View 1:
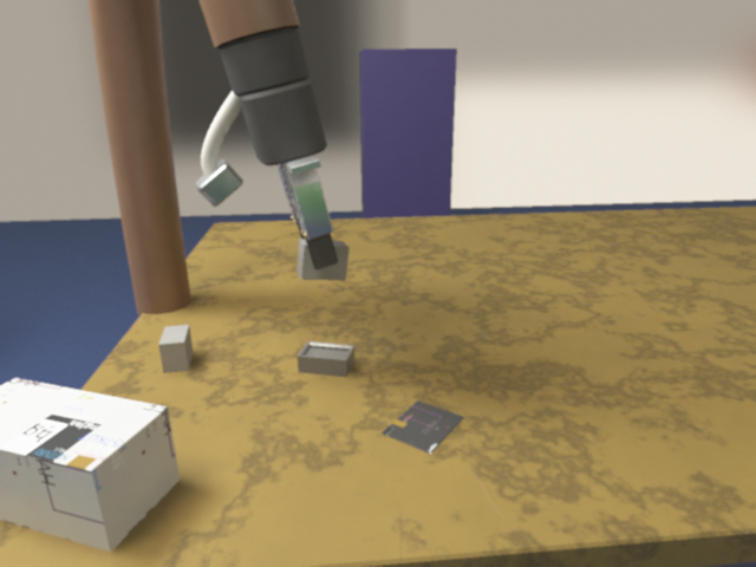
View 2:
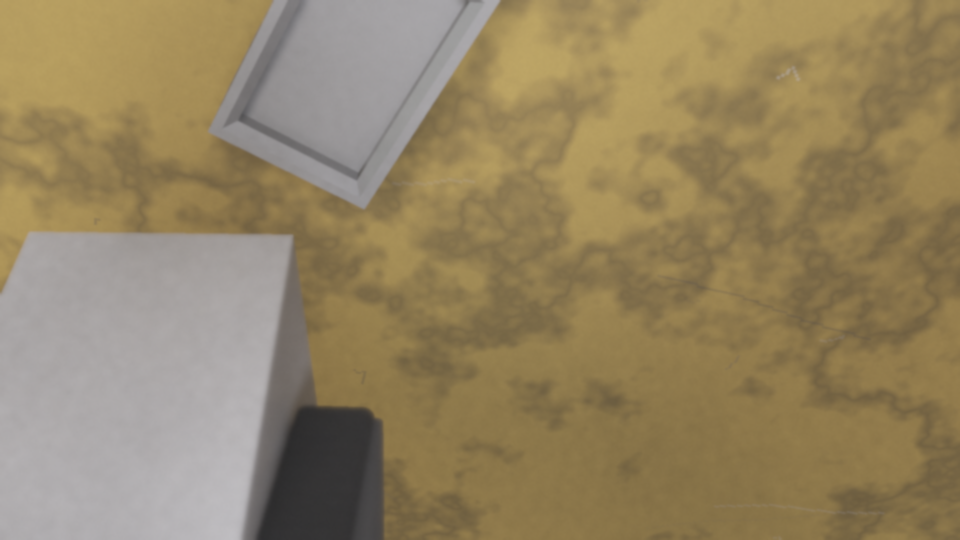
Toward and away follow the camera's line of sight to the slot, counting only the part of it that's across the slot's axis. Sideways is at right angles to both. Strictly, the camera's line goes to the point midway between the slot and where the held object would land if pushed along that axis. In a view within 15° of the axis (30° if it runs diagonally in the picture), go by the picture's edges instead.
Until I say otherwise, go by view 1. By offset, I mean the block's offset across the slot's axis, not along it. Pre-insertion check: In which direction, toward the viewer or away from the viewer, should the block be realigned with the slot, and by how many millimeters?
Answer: Away from the viewer, 7.2 mm
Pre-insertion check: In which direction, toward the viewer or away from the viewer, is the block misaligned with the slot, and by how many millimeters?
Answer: Toward the viewer, 7.2 mm
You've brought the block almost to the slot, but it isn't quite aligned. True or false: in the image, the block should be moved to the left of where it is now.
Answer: False
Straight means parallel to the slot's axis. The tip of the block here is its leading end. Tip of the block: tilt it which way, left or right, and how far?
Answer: 7.7° to the right
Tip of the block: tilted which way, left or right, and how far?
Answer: 7.7° to the left
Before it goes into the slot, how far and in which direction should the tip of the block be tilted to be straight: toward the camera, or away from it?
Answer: 3.2° away from the camera
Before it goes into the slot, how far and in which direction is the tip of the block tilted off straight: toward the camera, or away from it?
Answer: 3.2° toward the camera
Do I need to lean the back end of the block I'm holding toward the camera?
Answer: Yes.
